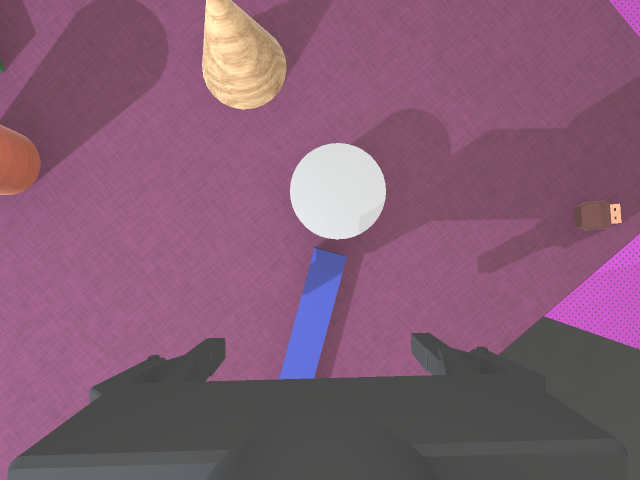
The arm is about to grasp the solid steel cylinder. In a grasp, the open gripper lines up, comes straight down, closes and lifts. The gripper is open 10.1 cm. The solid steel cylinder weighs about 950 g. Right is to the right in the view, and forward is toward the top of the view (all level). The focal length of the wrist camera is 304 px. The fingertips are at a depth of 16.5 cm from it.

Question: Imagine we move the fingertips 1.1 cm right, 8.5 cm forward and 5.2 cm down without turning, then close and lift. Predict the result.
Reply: It's held firmly, and lifts cleanly.

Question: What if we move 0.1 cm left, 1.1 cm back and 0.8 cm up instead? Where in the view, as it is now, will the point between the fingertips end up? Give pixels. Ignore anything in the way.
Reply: [317, 372]

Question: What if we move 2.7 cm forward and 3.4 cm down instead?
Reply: [318, 286]

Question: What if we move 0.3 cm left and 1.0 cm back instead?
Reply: [312, 364]

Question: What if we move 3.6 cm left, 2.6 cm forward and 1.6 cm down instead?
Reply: [258, 291]

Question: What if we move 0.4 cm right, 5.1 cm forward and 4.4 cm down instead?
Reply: [323, 249]

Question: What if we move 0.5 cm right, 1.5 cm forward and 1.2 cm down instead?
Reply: [326, 312]

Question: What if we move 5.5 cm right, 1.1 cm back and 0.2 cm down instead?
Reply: [418, 363]
